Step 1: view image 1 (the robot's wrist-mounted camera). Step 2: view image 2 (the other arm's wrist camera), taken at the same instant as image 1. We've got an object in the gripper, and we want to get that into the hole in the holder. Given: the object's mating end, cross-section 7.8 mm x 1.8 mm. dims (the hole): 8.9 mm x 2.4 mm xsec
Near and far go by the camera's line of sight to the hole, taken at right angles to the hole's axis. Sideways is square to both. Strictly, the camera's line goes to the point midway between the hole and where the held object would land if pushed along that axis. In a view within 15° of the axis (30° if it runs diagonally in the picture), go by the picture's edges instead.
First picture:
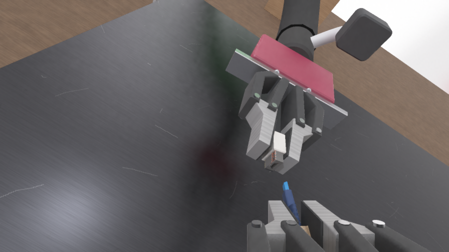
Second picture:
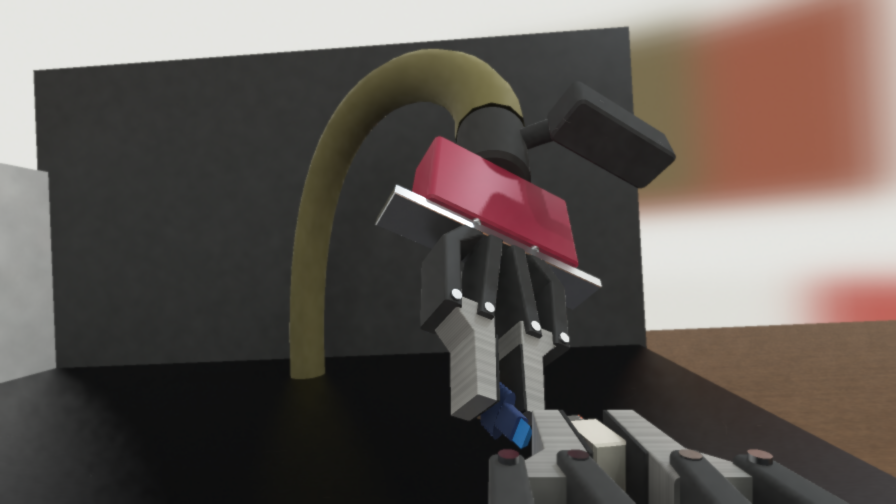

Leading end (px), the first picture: (284, 184)
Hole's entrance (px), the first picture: (273, 165)
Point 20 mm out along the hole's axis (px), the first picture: (274, 193)
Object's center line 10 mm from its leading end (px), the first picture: (288, 198)
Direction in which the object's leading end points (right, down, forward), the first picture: [-0.03, -0.72, 0.69]
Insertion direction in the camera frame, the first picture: [0.13, -0.72, 0.68]
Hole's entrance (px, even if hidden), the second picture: (568, 437)
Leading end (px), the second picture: (527, 438)
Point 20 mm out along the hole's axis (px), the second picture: (543, 414)
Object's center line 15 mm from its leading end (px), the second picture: (506, 418)
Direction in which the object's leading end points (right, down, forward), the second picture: [0.33, 0.08, -0.94]
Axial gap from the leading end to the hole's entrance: 9.0 mm
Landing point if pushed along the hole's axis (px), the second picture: (538, 450)
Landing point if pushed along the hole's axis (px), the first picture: (283, 172)

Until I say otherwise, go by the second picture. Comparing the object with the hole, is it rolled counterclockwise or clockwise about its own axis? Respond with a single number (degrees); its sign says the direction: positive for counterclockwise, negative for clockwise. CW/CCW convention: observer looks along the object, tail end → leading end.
23

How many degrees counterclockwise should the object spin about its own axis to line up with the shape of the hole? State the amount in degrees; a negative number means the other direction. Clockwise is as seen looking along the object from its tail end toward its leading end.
-23

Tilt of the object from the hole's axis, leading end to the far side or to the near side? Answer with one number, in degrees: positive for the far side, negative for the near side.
9

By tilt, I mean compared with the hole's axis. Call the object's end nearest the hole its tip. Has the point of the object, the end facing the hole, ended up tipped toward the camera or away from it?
Away from it

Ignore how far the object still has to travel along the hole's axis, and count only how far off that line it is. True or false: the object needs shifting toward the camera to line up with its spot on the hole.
False

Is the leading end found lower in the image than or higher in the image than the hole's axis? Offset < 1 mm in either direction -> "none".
Lower

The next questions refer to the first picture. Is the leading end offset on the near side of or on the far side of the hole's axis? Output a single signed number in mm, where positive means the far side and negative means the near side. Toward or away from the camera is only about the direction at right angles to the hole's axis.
8.1

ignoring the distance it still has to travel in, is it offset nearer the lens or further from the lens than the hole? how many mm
further from the lens, 8.1 mm
